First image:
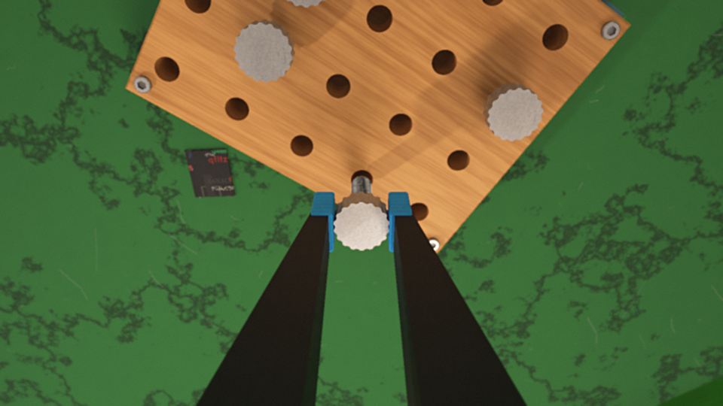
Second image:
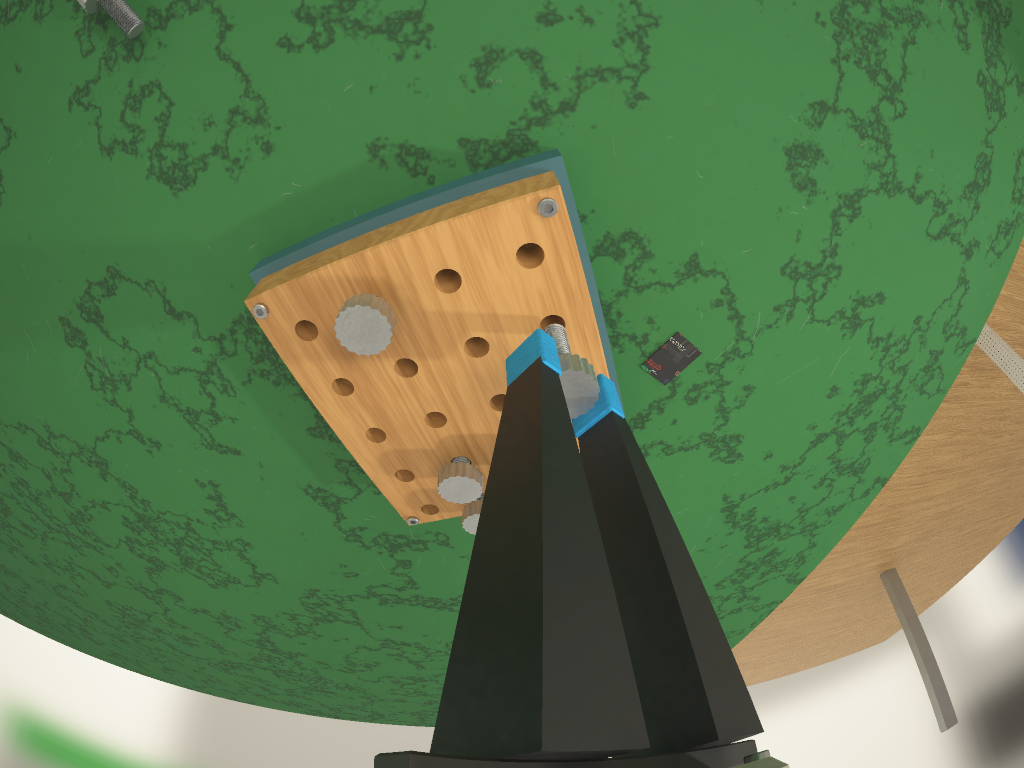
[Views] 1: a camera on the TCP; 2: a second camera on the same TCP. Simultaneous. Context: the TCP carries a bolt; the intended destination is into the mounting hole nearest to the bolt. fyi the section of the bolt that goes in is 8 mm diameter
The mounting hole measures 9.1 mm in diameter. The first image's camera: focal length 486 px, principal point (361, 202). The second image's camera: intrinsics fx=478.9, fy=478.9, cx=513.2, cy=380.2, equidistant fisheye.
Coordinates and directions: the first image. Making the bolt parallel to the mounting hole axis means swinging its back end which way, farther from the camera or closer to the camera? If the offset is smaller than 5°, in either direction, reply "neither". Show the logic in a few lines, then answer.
If it were straight, the bolt would be seen about 26° from end-on
It's seen about 26° from end-on
Its back end leans 26 - 26 = 0°
So: neither
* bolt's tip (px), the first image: (361, 184)
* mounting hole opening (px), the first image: (362, 180)
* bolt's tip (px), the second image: (554, 332)
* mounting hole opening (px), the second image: (552, 326)
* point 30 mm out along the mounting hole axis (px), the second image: (563, 380)
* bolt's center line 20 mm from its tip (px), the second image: (561, 368)
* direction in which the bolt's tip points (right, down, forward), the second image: [-0.04, -0.63, 0.78]
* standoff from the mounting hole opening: 4.1 mm
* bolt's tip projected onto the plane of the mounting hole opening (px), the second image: (553, 326)
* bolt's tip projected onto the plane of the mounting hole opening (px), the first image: (361, 180)
